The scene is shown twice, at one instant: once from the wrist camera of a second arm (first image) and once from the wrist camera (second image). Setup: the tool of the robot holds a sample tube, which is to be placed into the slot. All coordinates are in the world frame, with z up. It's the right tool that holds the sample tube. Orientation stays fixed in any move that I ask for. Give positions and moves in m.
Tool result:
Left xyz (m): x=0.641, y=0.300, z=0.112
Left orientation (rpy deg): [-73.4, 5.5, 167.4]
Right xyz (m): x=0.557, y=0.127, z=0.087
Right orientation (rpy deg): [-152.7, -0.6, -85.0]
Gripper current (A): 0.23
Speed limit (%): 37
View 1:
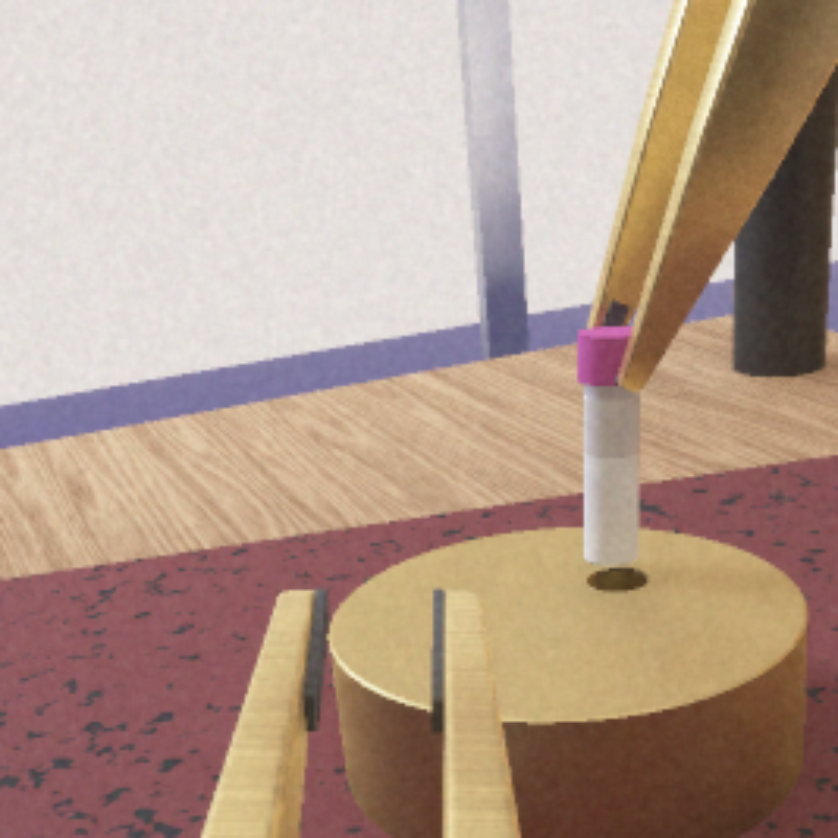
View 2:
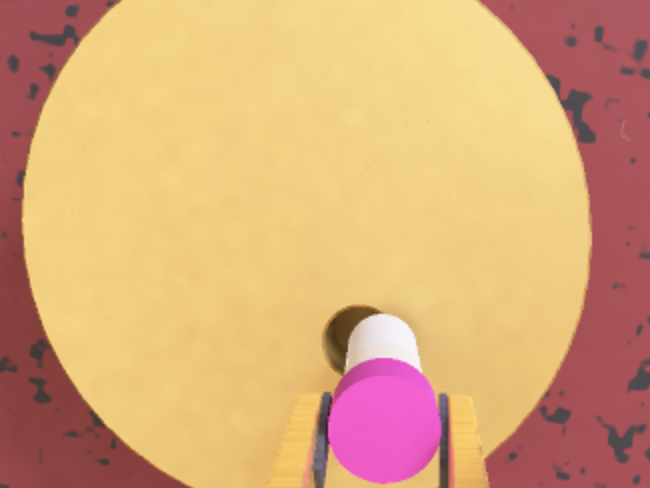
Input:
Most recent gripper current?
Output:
0.23 A
